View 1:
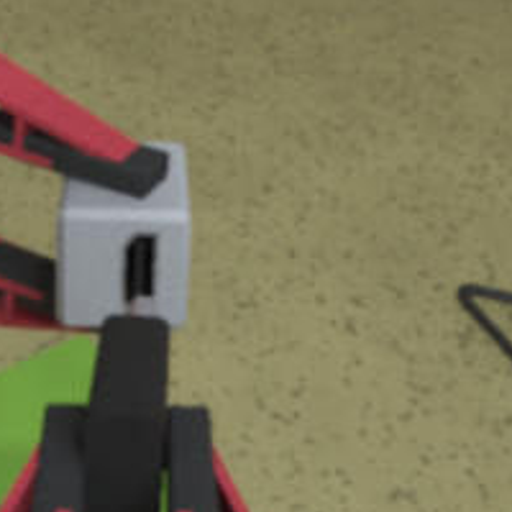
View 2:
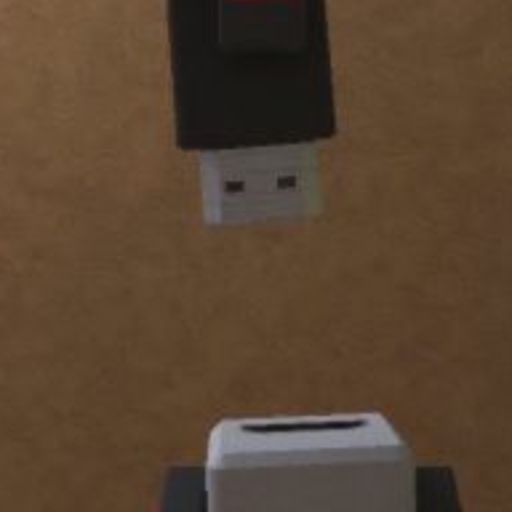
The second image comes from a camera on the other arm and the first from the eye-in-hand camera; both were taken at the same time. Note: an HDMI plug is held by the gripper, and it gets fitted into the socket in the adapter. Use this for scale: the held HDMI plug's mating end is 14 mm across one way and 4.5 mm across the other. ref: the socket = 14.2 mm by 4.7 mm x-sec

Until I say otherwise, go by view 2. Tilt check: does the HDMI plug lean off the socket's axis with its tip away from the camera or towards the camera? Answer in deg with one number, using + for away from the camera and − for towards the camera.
+4
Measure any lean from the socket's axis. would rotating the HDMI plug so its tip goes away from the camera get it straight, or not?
no
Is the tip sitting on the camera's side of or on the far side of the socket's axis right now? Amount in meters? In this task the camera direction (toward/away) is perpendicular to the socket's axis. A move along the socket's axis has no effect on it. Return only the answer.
0.000 m
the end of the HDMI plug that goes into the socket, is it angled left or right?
right
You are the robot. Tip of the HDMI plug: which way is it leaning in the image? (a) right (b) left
a
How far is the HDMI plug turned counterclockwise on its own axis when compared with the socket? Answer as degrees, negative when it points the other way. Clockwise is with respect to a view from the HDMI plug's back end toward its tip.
0
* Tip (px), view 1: [138, 340]
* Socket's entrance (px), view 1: [139, 274]
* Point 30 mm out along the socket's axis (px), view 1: [138, 392]
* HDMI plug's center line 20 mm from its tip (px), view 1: [128, 429]
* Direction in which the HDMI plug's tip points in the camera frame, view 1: [0.05, -0.24, 0.97]
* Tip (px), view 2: [263, 219]
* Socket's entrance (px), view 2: [303, 427]
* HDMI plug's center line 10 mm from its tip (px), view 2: [256, 136]
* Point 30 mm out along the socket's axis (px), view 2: [296, 170]
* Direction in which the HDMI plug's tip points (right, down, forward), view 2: [0.08, 0.99, -0.07]
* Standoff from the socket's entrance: 0.024 m
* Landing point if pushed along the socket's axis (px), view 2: [268, 428]
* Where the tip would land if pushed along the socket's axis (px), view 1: [139, 251]
